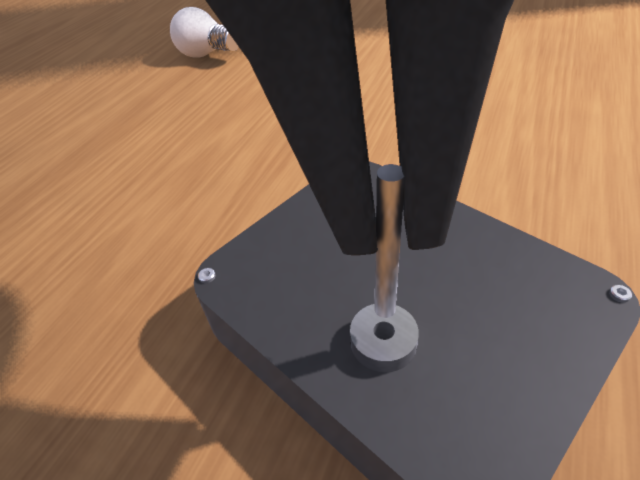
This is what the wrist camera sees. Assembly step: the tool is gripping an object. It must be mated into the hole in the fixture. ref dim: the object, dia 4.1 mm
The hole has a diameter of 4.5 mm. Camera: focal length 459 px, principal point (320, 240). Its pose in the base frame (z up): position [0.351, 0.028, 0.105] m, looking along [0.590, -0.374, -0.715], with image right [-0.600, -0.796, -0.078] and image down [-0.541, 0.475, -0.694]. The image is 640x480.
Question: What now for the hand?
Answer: It's lined up and straight, so push it straight in.
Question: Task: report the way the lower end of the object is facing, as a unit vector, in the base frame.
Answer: [0.00, 0.01, -1.00]
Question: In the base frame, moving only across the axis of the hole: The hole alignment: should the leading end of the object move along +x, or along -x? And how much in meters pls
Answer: 0.000 m
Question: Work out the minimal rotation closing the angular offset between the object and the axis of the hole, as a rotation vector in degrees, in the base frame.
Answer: [0, 0, 0]
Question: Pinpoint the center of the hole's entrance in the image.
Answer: (384, 330)
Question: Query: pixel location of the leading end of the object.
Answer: (384, 309)
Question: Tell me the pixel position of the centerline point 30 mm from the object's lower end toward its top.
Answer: (390, 190)
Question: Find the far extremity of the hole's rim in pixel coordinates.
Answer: (384, 321)
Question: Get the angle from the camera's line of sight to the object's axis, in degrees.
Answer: 36°
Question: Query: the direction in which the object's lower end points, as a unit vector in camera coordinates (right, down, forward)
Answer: [0.07, 0.70, 0.71]
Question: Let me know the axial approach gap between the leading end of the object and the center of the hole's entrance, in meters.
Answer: 0.008 m
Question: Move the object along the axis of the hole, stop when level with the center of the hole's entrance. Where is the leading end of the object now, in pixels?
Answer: (384, 330)
